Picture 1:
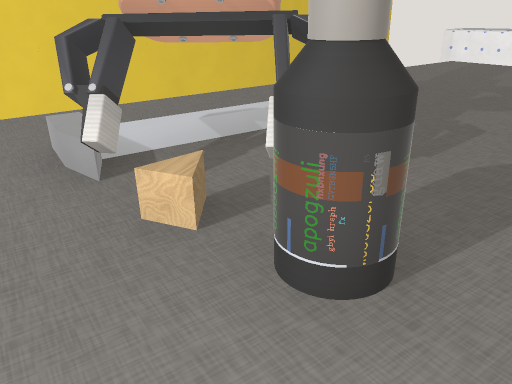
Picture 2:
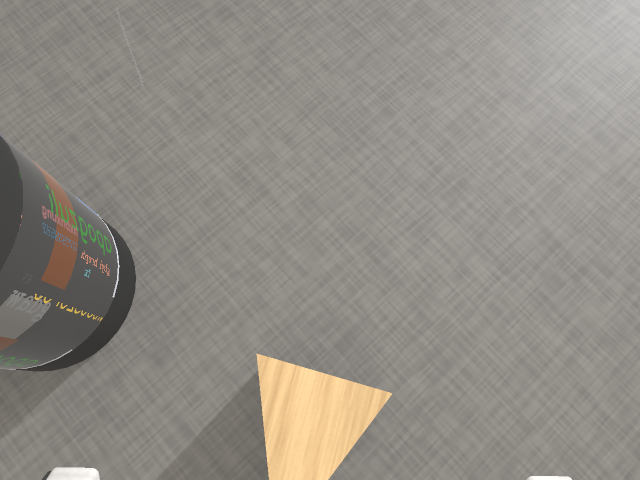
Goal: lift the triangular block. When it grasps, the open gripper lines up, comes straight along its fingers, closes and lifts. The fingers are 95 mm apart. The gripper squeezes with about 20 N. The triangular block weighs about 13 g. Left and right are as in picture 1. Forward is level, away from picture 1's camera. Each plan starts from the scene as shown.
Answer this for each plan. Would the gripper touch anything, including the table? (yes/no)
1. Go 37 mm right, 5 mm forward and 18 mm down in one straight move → no
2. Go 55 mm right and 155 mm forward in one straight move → yes
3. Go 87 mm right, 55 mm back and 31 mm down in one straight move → yes
